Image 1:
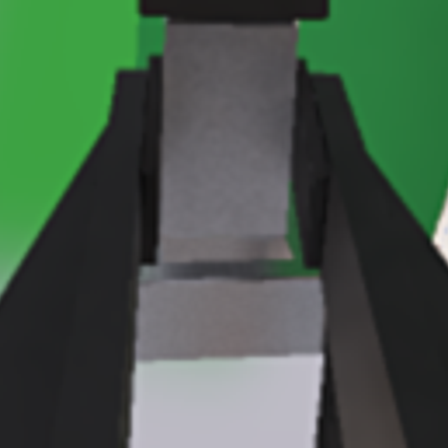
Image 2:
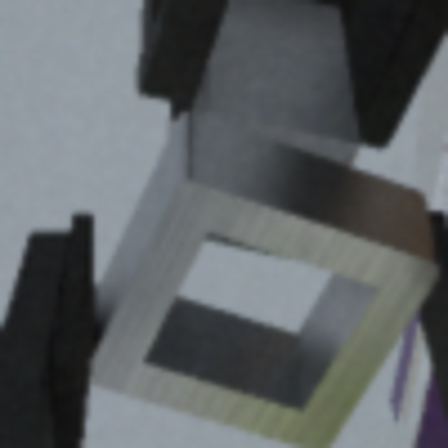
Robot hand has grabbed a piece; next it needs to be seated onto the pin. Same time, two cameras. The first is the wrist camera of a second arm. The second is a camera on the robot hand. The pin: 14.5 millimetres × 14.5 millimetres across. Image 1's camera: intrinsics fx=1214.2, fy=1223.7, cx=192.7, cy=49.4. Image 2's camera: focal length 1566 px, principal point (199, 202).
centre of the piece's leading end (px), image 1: (219, 227)
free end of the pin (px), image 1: (221, 214)
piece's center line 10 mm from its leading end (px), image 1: (216, 297)
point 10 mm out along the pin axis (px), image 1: (218, 285)
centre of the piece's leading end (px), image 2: (254, 249)
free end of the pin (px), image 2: (262, 199)
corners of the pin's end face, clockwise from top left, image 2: (220, 135), (341, 163), (302, 259), (186, 233)
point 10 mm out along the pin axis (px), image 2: (267, 266)
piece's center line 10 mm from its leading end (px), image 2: (257, 320)
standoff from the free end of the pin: 3.7 mm
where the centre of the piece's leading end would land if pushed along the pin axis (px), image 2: (253, 225)
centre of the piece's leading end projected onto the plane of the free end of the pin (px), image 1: (220, 201)

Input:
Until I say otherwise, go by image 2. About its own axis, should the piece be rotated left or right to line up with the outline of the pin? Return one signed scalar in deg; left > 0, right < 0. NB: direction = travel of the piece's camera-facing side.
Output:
+6

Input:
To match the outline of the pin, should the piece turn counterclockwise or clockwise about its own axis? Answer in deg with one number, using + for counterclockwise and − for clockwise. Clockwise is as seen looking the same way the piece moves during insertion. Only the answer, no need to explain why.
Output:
+6

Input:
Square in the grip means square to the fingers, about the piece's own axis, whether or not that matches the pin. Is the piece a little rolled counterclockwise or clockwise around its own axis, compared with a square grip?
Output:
clockwise

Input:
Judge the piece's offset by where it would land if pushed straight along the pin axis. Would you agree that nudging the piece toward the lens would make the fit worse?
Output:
No

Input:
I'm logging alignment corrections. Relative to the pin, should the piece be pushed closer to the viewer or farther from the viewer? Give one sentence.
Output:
It should be pushed closer to the viewer.

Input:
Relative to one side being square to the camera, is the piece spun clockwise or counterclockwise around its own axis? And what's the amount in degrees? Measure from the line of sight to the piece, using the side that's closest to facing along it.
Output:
clockwise, 25°

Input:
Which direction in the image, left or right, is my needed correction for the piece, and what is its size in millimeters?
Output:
Right, 1.0 mm

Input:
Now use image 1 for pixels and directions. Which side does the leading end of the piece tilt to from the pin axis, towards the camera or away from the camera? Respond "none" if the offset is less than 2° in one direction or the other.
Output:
none
